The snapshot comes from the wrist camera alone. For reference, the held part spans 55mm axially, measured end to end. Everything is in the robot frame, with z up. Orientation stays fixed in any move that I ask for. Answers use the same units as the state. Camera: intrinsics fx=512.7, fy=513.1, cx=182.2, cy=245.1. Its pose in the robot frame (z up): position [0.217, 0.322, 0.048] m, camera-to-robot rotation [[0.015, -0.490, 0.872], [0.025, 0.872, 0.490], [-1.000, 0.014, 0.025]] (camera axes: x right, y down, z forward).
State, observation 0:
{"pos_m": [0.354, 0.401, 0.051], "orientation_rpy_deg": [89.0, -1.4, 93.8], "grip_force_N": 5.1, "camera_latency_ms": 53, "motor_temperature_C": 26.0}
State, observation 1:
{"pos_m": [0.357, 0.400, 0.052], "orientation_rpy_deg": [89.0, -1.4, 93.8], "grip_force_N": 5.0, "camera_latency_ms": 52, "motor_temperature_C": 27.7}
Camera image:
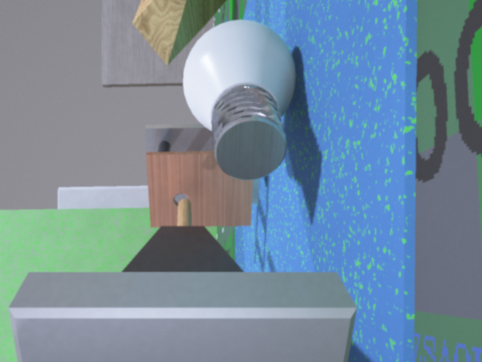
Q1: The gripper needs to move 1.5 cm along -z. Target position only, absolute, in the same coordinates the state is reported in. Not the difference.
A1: [0.357, 0.400, 0.037]
